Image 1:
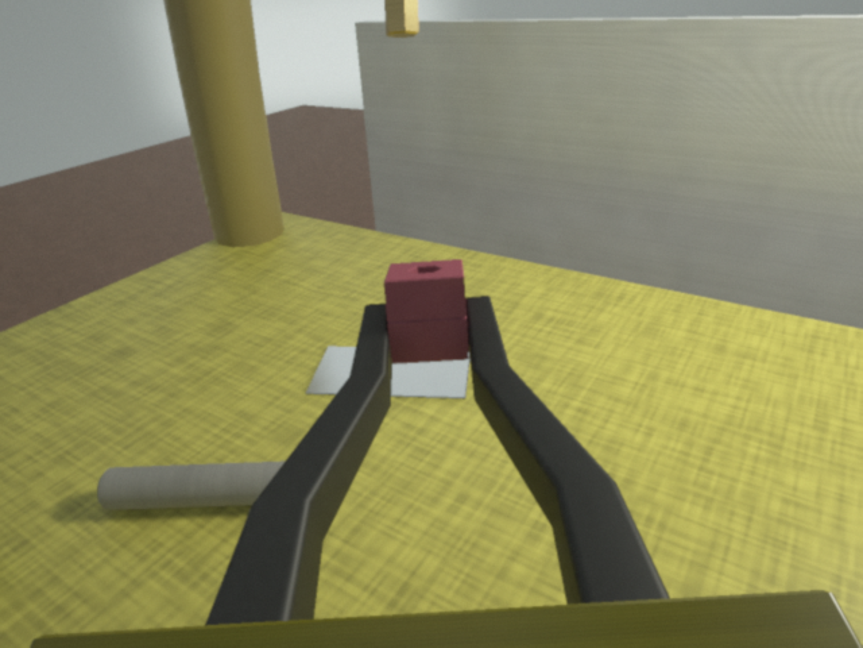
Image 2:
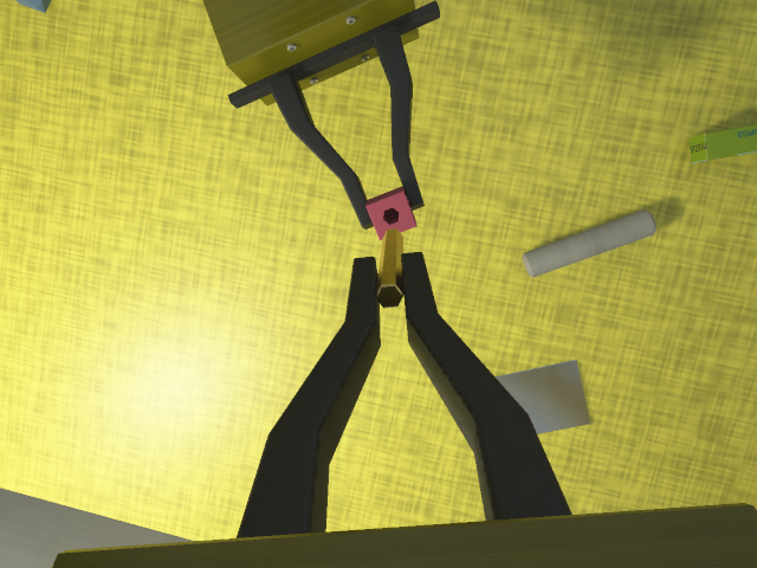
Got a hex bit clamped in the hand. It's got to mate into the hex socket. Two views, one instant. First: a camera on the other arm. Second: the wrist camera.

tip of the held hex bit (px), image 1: (402, 35)
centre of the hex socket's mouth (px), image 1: (424, 269)
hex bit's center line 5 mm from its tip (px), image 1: (401, 13)
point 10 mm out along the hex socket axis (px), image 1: (422, 233)
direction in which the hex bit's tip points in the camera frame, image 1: [0.04, 0.96, 0.29]
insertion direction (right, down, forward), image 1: [0.07, 0.94, 0.33]
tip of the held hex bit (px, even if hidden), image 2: (392, 237)
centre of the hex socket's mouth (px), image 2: (391, 216)
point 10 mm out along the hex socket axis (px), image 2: (391, 219)
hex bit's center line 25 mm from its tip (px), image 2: (391, 254)
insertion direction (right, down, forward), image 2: [0.03, -0.29, 0.96]
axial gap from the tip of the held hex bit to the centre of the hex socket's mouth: 59.0 mm
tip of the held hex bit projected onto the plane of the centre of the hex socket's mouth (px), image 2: (393, 214)
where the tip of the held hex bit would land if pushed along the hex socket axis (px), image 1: (421, 269)
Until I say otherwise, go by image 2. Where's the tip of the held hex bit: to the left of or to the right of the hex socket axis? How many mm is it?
0.8 mm right
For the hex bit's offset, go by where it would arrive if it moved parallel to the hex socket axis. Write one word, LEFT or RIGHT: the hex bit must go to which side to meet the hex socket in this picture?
LEFT
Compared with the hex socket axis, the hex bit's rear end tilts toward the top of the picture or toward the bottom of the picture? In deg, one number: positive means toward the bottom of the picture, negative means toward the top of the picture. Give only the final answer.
3
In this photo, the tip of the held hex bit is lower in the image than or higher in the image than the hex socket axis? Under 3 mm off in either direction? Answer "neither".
neither
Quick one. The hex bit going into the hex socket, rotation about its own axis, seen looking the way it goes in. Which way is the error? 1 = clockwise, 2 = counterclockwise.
1
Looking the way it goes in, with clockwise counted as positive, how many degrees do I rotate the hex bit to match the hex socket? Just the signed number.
-15
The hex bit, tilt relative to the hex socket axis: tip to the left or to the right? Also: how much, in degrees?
1° right
